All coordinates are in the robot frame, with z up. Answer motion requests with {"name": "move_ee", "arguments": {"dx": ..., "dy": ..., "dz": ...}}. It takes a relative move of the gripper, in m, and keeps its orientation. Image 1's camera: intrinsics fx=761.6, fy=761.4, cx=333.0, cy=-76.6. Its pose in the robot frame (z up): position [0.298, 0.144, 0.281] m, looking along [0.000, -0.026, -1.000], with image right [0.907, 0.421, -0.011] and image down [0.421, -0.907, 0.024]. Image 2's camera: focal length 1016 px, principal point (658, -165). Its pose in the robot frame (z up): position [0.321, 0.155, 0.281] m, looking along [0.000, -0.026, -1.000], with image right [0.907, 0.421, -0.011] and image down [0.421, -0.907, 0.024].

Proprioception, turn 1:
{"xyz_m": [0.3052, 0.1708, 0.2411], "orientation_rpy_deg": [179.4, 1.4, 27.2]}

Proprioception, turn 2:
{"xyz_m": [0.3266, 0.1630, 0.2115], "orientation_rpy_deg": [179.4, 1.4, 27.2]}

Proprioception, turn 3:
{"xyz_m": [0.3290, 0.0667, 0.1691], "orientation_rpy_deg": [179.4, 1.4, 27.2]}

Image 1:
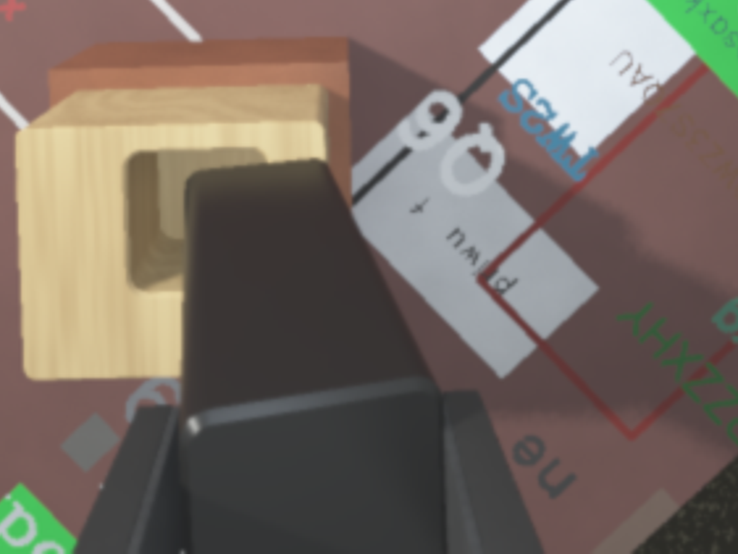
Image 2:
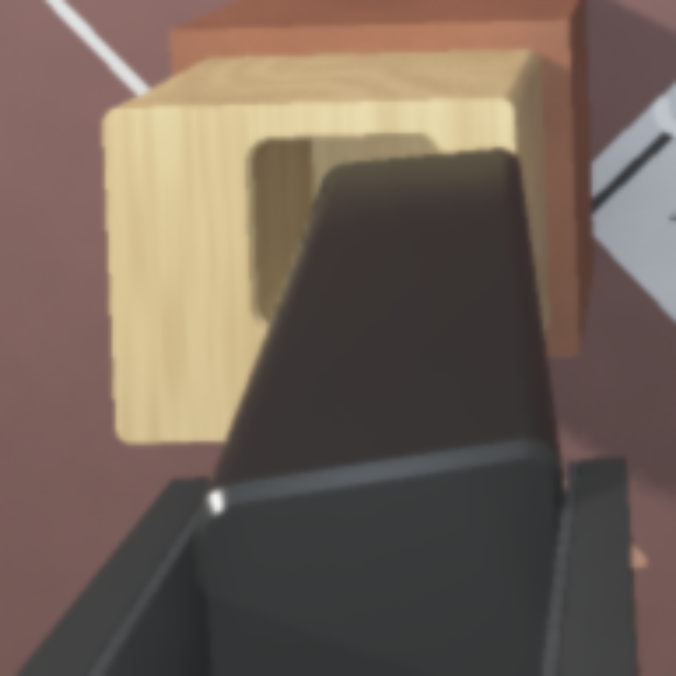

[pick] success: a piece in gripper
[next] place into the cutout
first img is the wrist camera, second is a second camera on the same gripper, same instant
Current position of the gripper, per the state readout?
[0.3290, 0.0667, 0.1691]

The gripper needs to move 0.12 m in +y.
{"name": "move_ee", "arguments": {"dx": 0.0000, "dy": 0.1200, "dz": 0.0000}}

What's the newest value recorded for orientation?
[179.4, 1.4, 27.2]

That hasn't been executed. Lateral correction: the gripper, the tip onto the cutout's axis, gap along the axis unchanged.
{"name": "move_ee", "arguments": {"dx": -0.0152, "dy": -0.0065, "dz": 0.0000}}
